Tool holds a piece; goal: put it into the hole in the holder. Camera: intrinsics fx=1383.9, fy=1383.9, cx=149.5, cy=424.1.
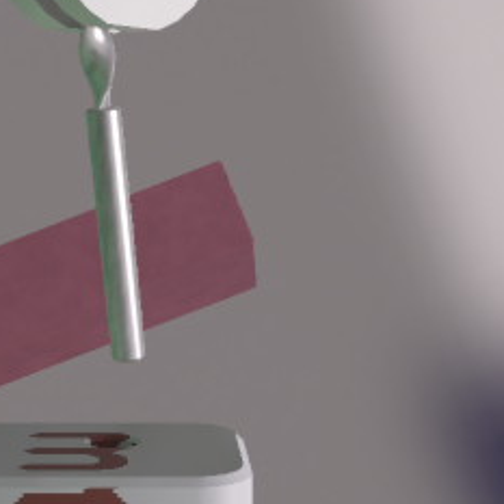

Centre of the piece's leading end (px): [129, 358]
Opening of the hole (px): [113, 441]
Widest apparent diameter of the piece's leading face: 34 px
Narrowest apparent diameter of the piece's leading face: 9 px
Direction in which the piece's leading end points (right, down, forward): [0.10, 0.95, 0.31]
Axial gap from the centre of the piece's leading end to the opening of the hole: 1.5 mm
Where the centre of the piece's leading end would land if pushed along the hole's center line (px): [129, 372]

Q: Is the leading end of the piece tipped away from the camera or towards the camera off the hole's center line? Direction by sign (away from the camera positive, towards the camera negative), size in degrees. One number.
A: +5

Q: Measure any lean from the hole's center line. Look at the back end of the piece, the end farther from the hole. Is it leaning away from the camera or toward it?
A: Toward it

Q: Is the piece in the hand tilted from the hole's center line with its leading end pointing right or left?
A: Right

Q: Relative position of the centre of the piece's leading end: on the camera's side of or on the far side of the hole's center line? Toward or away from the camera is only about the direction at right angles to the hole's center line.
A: Far side

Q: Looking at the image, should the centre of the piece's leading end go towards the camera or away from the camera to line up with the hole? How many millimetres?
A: Towards, 30.6 mm
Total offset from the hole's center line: 30.6 mm
